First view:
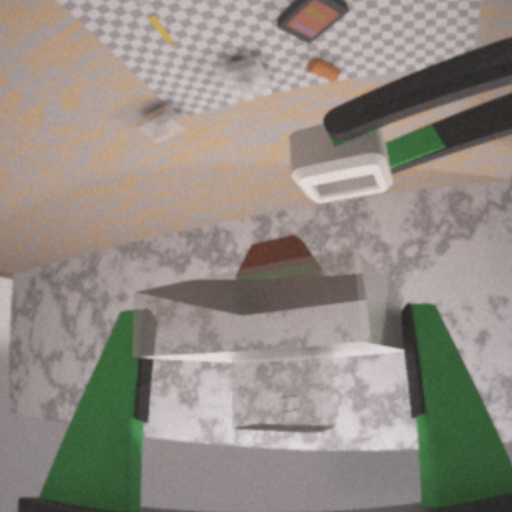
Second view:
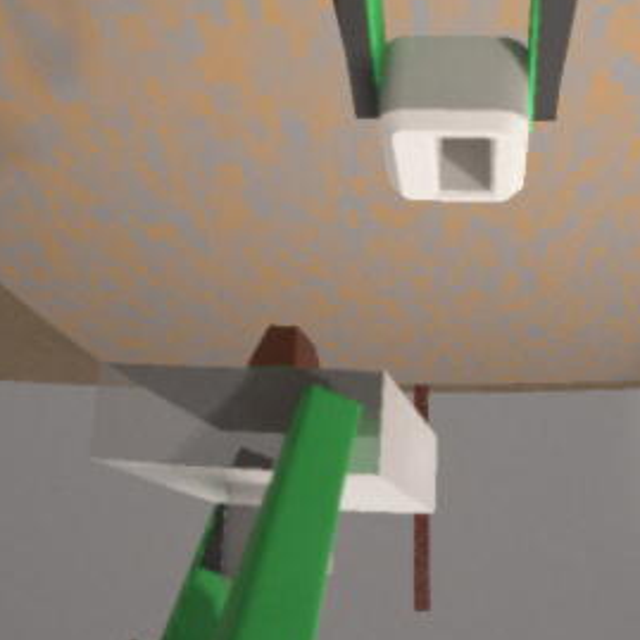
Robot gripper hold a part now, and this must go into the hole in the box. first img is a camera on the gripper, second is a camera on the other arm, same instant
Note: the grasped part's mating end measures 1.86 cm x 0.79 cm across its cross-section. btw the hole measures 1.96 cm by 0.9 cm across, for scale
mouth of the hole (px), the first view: (345, 187)
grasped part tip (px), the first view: (277, 242)
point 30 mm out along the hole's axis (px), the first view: (354, 279)
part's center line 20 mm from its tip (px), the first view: (280, 326)
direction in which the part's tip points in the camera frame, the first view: [-0.03, -0.98, 0.19]
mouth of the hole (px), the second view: (463, 169)
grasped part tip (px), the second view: (292, 335)
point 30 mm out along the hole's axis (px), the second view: (458, 345)
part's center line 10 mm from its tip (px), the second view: (287, 393)
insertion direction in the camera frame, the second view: [0.02, -0.91, 0.41]
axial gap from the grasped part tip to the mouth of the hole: 25.6 mm
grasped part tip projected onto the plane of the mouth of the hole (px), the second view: (307, 198)
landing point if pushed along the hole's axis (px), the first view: (273, 151)

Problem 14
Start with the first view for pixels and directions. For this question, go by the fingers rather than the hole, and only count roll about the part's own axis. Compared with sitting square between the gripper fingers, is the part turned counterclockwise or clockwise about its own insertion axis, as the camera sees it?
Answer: Counterclockwise

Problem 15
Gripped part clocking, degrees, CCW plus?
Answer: +28°

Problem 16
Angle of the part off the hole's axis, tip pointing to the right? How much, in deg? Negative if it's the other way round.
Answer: 0

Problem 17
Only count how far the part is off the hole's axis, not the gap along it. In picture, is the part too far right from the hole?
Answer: No

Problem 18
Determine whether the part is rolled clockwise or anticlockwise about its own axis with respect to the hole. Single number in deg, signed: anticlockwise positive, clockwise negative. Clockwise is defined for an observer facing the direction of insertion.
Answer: 6

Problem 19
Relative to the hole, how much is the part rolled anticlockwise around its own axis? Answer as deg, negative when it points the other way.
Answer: 6

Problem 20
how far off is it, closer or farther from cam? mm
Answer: closer, 23.9 mm

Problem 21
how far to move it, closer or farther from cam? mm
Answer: farther, 23.9 mm
